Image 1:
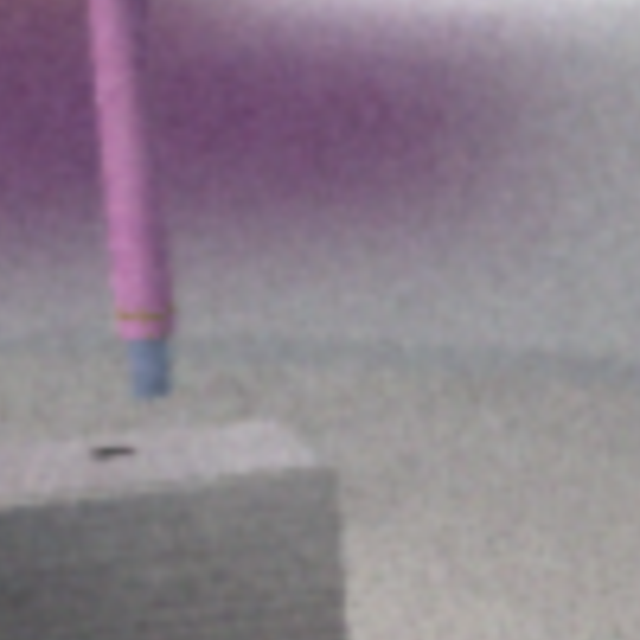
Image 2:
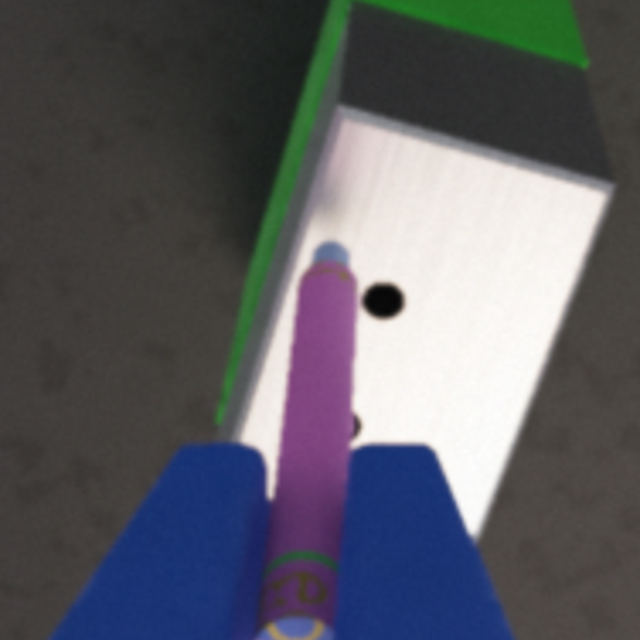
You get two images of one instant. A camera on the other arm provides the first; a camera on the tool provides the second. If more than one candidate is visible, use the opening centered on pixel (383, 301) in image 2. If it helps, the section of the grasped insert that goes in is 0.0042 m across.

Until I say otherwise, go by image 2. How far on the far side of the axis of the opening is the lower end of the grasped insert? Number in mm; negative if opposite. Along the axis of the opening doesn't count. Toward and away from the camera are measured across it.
-7
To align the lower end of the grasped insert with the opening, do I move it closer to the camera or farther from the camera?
farther
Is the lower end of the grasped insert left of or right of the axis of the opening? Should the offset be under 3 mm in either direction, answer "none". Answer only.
left
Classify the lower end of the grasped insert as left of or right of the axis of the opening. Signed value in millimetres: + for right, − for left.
-6
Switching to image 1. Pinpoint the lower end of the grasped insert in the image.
x=152, y=395
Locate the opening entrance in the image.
x=111, y=451
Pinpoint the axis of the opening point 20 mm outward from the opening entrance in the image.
x=97, y=259
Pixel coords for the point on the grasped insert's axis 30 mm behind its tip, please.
x=128, y=114
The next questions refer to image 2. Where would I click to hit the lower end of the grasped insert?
x=331, y=257
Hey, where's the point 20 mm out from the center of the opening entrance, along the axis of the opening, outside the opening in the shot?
x=379, y=399
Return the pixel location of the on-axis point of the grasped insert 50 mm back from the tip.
x=305, y=565
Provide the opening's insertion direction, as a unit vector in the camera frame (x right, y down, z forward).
[-0.01, -0.39, 0.92]
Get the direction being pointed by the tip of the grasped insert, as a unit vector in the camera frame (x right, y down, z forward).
[-0.02, -0.40, 0.91]
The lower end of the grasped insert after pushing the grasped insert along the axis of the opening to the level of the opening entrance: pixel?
x=333, y=238
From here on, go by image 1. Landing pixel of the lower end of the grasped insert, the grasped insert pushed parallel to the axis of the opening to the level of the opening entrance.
x=155, y=435
